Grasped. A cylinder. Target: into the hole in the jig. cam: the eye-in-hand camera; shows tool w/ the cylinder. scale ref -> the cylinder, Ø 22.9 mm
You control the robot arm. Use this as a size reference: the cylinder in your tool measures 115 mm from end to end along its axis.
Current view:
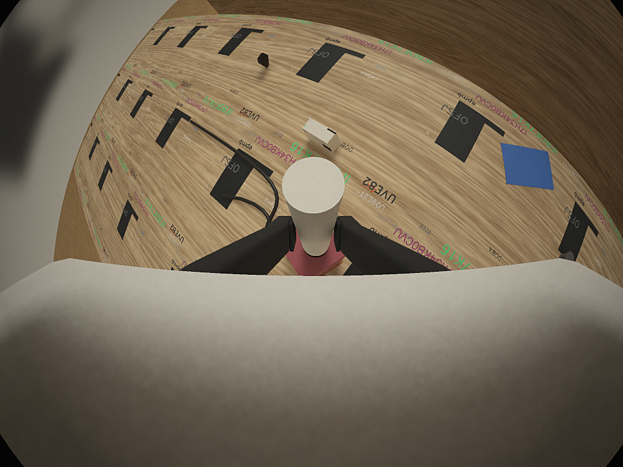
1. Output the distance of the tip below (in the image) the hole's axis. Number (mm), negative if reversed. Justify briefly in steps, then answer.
Tip at (315, 242), hole at (315, 244)
Gap along the axis ≈ 7.8 mm
Pushed straight in, it lands at (315, 244)
Its miss has a component of 0.1 px toward the bottom of the picture
Scale that way ≈ 1.13 px/mm
Offset = 0.1 / 1.13 = 0.1 mm
Answer: 0.1
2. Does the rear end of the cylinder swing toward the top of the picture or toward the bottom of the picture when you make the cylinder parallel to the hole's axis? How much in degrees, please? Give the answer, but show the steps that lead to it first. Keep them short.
Tip at (315, 242)
50 mm back along its center line: (315, 227)
If it were straight, that would be at (315, 227)
The difference has a component of 0.2 px toward the bottom of the picture
At about 1.54 px/mm, that's 0.2 / 1.54 = 0.1 mm
Its rear end leans asin(0.1 / 50) = 0° that way
Answer: 0°
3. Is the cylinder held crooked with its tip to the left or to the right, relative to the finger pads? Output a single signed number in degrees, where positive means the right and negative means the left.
1
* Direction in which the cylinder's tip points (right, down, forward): [0.01, 0.23, 0.97]
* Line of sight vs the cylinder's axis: 11°
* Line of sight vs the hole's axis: 10°
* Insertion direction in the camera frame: [0.01, 0.24, 0.97]
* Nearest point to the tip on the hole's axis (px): (315, 242)
